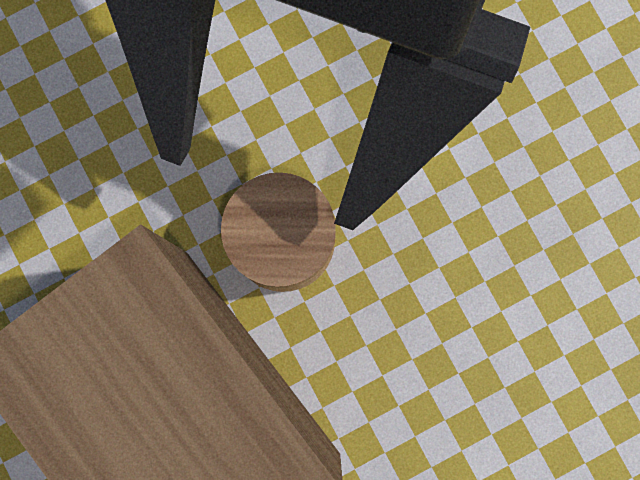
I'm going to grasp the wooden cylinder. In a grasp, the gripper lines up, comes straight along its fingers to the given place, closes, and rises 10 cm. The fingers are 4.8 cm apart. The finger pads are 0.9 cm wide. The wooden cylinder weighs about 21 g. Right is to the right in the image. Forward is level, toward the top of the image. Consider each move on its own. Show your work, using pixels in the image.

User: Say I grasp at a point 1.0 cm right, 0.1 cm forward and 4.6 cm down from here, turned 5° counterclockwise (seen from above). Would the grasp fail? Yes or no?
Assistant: Open fingertips: [232, 185] and [368, 223]
Their height above the table: 0.8 cm
Way in: clear.
The fingers overlap it by 1.5 cm from their tips.
They meet a corner or a slope.
That's too steep for friction to hold.
Answer: Yes

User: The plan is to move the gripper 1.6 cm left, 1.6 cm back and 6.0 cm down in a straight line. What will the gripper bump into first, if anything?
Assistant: Path of the gripper's tip: [260, 186] to [226, 258]
Height above the table: 5.4 cm to -0.6 cm
After 1.9 cm, a finger hits the wooden cylinder at [335, 234].
Answer: The wooden cylinder
